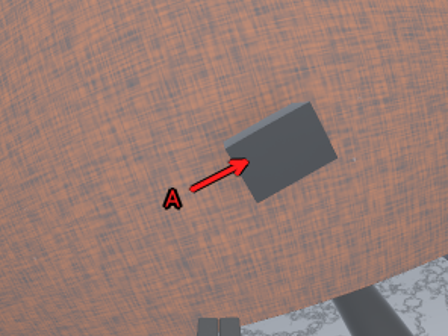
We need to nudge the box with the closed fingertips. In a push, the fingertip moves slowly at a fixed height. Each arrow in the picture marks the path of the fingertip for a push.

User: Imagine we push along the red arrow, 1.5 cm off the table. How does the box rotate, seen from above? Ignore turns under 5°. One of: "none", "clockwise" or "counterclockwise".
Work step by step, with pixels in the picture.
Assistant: The push goes from (192, 189) to (245, 162).
In the picture, it goes mostly right.
The center of mass is at (276, 148).
The push's line passes through the center of mass.
Pushing right, through the center of mass, slides it with almost no turn.
Answer: none
